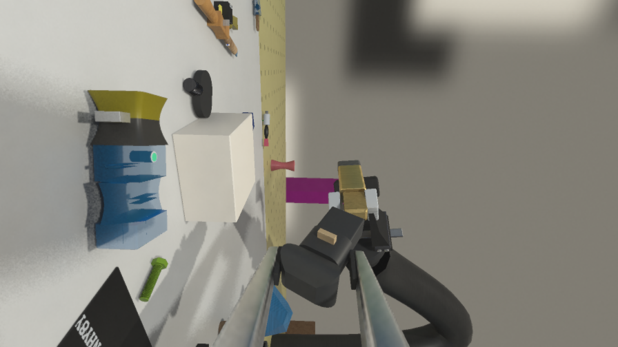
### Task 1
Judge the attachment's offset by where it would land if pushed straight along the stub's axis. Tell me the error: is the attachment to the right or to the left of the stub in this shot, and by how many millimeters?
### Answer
To the left, 7.1 millimeters

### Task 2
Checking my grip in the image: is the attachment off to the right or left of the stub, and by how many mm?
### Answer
Left, 7.1 mm

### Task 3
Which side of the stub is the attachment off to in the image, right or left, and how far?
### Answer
Left, 7.1 mm

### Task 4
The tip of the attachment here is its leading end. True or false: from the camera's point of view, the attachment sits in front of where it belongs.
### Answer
True

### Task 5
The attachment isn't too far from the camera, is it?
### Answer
No, it isn't.

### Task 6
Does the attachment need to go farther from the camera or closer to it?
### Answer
Farther from the camera, by 25.2 mm.

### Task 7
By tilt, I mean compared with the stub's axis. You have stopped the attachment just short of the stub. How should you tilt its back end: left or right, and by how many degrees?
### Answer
Right, 28.3°

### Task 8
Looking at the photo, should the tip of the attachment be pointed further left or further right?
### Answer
It should be pointed further left.

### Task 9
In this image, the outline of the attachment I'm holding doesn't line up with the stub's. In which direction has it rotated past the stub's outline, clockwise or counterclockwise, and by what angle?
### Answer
Clockwise, 8.2°.

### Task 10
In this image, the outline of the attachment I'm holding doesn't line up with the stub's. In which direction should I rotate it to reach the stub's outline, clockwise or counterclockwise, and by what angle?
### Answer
Counterclockwise, 8.2°.

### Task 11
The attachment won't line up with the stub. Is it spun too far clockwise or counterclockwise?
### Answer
It's spun 8.2° too far clockwise.
